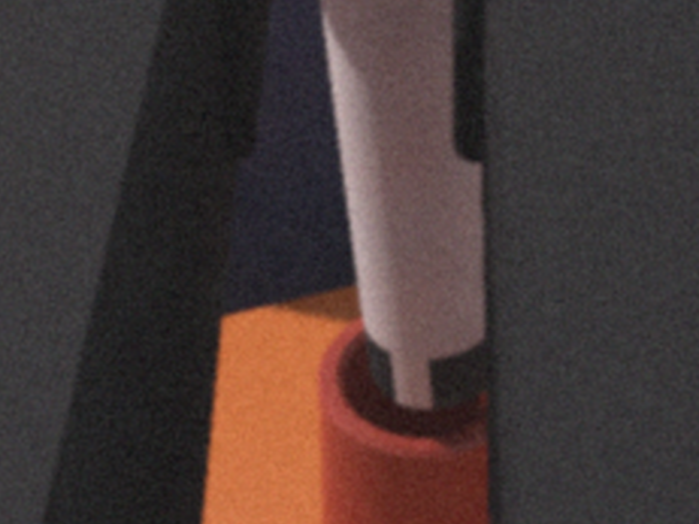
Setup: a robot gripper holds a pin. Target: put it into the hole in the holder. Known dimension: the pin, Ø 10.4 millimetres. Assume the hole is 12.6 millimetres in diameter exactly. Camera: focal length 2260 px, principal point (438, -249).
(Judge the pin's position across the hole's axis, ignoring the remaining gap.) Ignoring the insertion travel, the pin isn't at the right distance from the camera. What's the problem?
It's too close to the camera.
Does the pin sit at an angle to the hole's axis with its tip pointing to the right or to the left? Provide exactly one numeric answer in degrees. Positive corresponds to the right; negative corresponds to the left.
+4.8
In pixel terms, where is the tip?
(437, 358)
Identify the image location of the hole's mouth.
(423, 372)
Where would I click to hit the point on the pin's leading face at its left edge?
(370, 363)
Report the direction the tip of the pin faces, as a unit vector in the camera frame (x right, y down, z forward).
[0.08, 0.87, 0.48]
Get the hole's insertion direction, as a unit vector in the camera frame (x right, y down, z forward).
[0.00, 0.87, 0.49]
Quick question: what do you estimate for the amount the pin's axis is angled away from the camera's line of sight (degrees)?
46.2
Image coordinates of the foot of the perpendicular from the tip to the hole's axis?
(423, 339)
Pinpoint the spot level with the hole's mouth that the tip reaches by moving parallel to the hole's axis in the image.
(437, 391)
